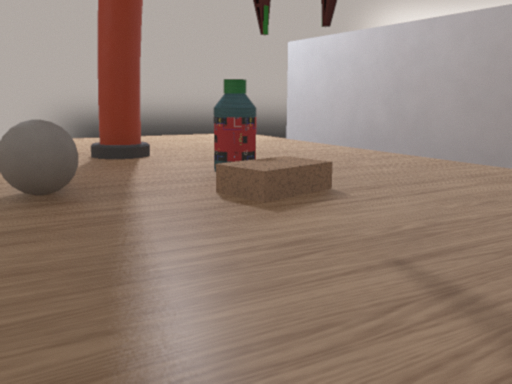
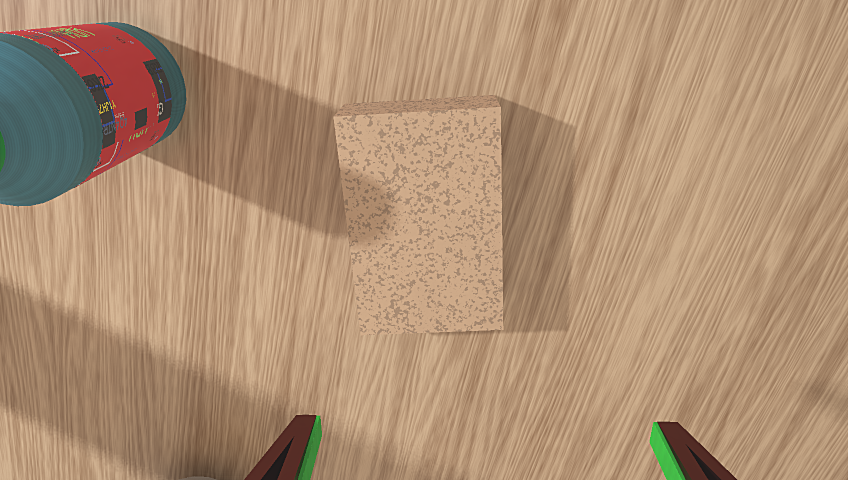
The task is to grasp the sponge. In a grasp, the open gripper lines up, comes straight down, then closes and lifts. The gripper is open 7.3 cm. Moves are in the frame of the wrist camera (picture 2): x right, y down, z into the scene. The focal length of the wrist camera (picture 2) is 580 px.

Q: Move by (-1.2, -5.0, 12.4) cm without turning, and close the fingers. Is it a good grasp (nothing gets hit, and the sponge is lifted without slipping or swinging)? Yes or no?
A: Yes
